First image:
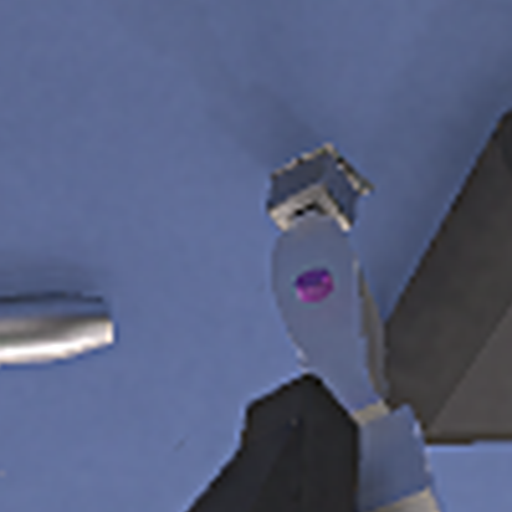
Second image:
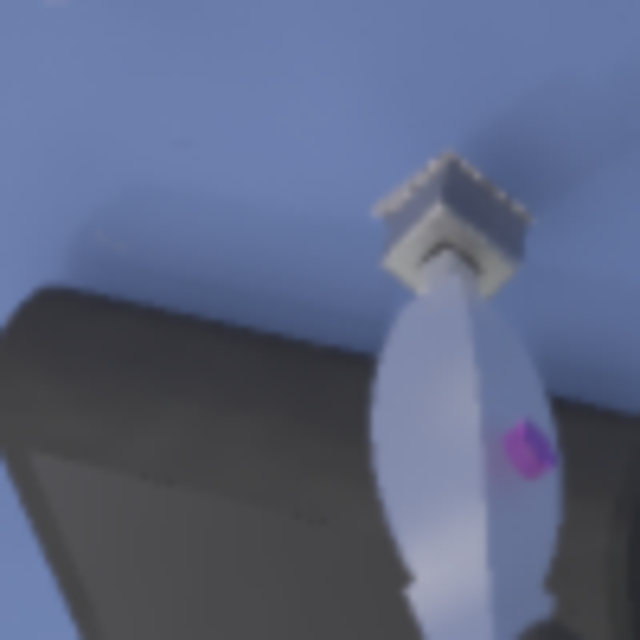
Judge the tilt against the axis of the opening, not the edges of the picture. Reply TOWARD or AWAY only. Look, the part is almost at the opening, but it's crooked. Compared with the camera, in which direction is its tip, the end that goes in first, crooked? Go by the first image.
AWAY
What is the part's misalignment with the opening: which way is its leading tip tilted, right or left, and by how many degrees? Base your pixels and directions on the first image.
Left, 10 degrees
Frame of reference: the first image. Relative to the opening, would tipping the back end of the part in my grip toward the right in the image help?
No
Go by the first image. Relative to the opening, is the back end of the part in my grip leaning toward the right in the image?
Yes
